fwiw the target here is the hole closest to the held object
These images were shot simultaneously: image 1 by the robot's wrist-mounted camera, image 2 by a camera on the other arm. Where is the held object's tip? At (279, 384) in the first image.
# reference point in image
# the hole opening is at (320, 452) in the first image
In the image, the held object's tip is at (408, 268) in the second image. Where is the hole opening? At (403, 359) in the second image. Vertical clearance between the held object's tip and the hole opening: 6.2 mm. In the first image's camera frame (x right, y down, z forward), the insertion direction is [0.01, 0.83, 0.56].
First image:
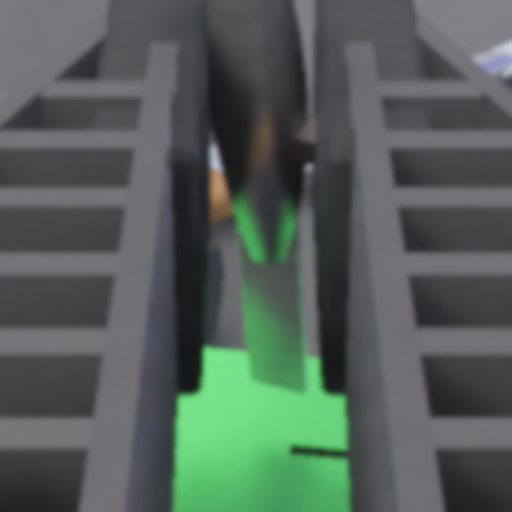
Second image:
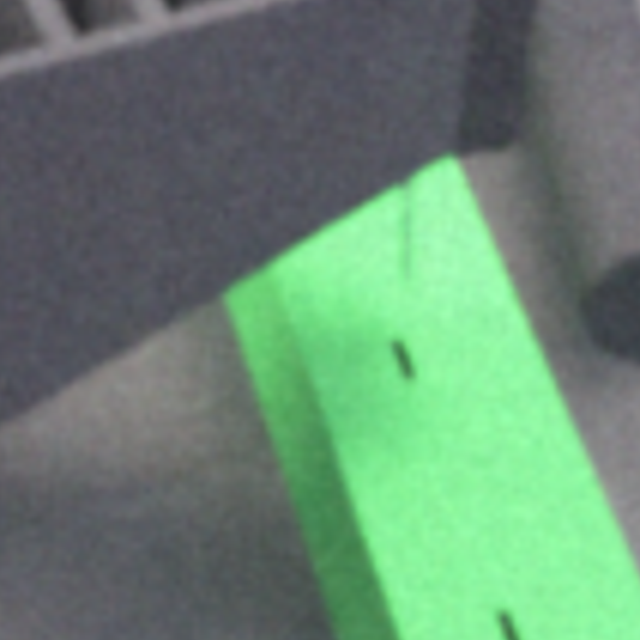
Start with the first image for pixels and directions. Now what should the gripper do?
Swing the held object's tail end 3° right and 2° away from the camera, pivoting on its leading end. Turn it 14° counterclockwise, as seen from its tail end. Move the held object 3.4 mm right and 1.4 mm towards the camera. Then guide it straight in.
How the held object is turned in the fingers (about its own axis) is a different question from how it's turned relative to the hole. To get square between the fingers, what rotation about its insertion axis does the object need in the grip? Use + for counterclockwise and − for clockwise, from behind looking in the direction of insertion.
22°
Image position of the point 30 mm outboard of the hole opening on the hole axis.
(325, 159)
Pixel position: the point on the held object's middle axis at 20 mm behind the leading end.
(265, 195)
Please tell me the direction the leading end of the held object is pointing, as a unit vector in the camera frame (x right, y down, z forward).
[0.06, 0.81, 0.59]
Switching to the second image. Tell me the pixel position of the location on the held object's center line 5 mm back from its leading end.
(407, 216)
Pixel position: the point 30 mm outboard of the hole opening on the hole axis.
(420, 43)
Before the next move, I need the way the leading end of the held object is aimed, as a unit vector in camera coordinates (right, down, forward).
[0.01, 0.86, 0.51]
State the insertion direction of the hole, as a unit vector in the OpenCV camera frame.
[-0.04, 0.84, 0.54]
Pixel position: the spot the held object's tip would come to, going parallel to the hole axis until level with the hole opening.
(405, 330)
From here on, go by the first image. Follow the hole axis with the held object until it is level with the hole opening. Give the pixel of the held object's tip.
(279, 438)
